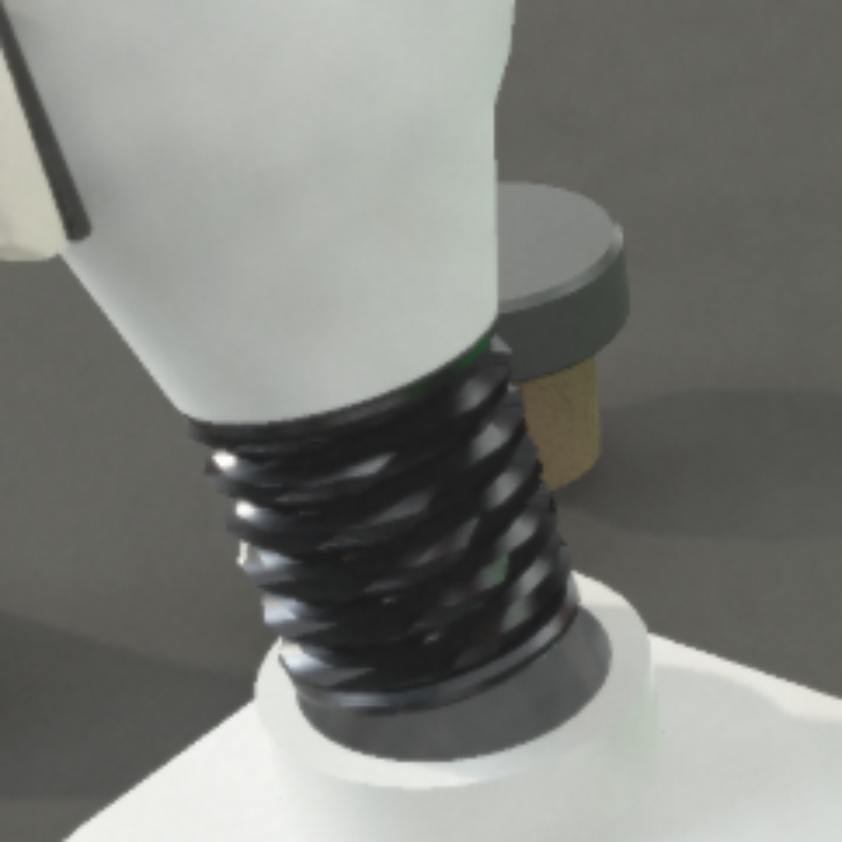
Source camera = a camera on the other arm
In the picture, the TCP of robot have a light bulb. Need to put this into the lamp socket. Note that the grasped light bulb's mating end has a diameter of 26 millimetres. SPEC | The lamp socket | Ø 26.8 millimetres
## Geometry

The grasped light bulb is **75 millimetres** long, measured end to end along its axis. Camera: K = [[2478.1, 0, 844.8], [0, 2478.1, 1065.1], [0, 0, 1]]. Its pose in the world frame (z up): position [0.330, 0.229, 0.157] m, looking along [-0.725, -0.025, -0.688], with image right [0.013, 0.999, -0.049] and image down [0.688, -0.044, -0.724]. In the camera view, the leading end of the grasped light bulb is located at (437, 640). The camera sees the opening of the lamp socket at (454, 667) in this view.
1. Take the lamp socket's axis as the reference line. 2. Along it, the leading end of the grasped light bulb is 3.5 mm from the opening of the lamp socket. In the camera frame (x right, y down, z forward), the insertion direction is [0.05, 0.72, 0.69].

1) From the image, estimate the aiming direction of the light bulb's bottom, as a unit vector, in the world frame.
[0.09, 0.15, -0.98]
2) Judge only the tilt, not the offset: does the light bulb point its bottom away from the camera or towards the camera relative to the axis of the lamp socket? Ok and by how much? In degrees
7° towards
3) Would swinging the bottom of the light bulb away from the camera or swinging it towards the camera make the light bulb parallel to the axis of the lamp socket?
Away
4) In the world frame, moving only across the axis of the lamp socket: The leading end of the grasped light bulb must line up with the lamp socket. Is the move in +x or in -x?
-x
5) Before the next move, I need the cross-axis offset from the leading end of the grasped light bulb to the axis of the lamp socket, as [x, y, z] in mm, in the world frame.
[-1.2, 0.7, 0.0]
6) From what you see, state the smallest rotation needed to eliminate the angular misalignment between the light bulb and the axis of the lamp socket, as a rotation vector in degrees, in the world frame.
[-9, 5, 0]
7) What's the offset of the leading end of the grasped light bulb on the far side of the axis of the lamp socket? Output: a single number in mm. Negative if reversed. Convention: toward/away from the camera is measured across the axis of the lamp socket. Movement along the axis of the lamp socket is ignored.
-1.0
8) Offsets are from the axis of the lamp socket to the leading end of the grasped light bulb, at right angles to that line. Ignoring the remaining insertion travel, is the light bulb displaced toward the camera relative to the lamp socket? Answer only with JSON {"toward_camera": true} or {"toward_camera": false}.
{"toward_camera": true}
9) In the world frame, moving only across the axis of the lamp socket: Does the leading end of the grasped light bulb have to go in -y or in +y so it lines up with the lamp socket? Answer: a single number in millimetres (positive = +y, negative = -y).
+0.7
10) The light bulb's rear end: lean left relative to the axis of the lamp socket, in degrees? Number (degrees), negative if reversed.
+8
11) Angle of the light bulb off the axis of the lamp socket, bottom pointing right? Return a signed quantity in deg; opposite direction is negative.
+8
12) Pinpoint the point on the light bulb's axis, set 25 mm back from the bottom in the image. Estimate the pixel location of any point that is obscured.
(338, 357)
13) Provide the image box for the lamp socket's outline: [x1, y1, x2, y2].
[295, 581, 611, 761]
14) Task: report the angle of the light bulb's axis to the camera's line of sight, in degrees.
64
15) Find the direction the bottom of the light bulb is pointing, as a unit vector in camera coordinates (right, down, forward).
[0.20, 0.77, 0.61]
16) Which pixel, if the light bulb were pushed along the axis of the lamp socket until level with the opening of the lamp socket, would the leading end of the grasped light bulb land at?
(444, 675)
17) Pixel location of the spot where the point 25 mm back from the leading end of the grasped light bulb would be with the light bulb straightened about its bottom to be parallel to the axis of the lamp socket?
(384, 364)
